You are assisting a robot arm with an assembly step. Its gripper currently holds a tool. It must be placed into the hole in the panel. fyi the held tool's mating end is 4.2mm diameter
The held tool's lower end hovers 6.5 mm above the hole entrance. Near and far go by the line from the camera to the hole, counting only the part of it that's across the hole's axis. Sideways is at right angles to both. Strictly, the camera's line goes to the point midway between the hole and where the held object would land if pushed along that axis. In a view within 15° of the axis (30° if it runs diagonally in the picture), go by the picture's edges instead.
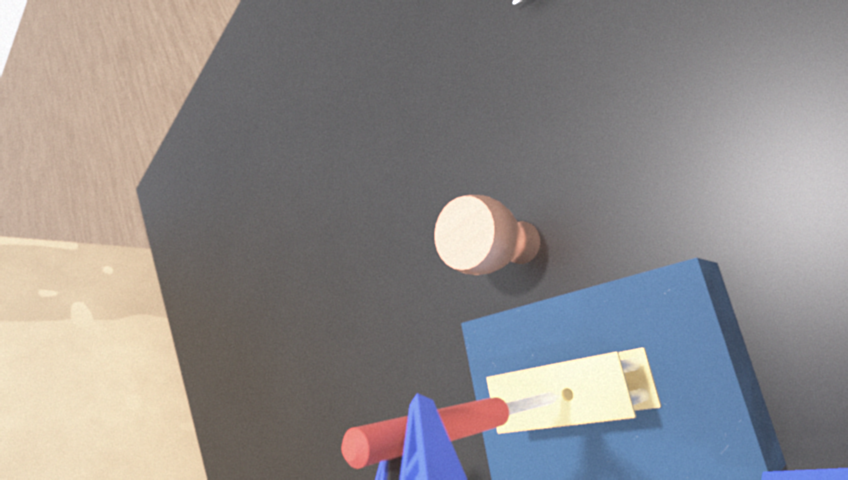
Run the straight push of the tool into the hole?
Yes. It's lined up and straight, so push it straight in.
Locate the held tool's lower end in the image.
(558, 395)
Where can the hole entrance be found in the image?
(567, 394)
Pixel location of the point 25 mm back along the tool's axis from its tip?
(524, 404)
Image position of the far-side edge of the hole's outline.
(561, 395)
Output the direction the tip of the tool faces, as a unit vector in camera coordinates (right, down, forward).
[0.65, 0.10, 0.75]
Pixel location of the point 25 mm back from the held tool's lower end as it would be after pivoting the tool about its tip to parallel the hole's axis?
(524, 404)
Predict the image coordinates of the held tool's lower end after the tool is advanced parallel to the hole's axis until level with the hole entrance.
(566, 393)
